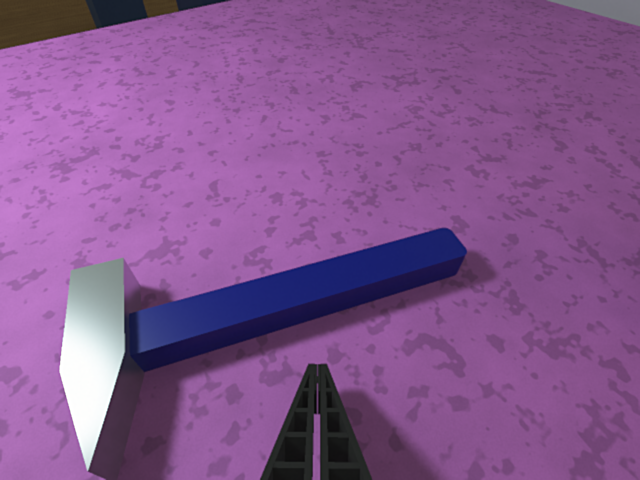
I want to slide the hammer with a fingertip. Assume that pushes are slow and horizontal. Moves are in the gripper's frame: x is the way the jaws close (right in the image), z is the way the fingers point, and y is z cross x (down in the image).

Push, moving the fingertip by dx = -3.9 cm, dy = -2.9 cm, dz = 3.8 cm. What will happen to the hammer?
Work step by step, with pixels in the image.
The push goes from (317, 374) to (249, 290).
In the image, it goes mostly up.
The center of mass is at (130, 335).
The push's line passes right of the center of mass.
Pushing up, right of the center of mass, turns it counterclockwise.
Answer: It slides, and turns counterclockwise by about 20° (seen from above).

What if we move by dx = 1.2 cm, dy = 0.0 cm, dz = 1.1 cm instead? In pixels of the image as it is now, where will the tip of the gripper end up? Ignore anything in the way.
(340, 362)
